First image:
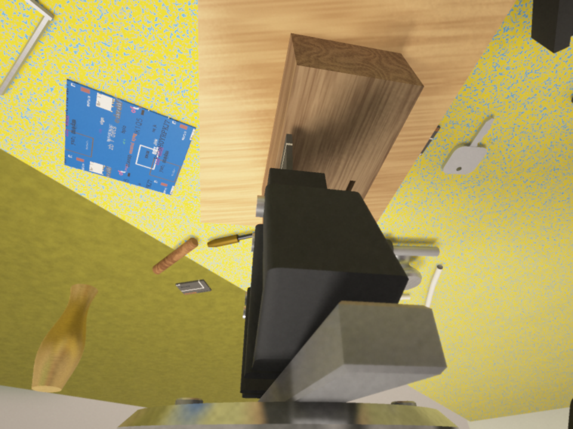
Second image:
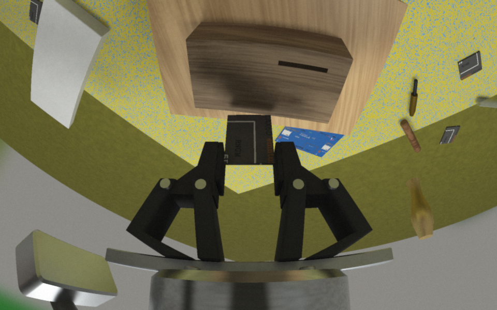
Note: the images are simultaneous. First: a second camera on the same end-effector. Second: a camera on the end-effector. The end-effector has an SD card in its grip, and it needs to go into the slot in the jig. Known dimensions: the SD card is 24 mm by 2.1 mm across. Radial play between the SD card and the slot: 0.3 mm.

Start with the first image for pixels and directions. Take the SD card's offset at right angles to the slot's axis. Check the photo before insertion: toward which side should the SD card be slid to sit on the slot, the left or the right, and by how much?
The right, 21.2 mm
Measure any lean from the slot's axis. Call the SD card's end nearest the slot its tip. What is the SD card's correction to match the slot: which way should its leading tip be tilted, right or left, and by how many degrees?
Left, 5 degrees
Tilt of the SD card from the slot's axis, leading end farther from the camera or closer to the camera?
closer
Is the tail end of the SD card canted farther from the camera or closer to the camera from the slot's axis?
farther
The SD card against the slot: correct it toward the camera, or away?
away
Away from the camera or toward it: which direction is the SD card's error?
Toward the camera.
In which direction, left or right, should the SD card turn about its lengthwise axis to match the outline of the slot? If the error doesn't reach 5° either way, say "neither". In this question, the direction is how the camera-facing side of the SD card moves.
neither
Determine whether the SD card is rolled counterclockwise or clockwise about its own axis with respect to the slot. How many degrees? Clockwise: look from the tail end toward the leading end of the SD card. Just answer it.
counterclockwise, 3°
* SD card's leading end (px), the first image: (284,157)
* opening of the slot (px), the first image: (343,199)
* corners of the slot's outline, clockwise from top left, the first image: (350,180), (355,180), (338,217), (333,216)
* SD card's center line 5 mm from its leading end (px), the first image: (284,167)
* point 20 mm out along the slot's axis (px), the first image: (352,233)
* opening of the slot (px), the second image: (303,66)
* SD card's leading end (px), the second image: (249,115)
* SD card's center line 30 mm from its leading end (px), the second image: (249,160)
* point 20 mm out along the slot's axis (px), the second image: (307,90)
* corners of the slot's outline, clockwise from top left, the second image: (278,60), (328,68), (326,73), (277,65)
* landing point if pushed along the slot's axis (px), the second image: (250,110)
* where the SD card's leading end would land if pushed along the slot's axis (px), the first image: (283,150)
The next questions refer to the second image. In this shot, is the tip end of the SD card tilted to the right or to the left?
It's tilted to the left.
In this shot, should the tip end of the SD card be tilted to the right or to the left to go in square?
It should be tilted to the right.
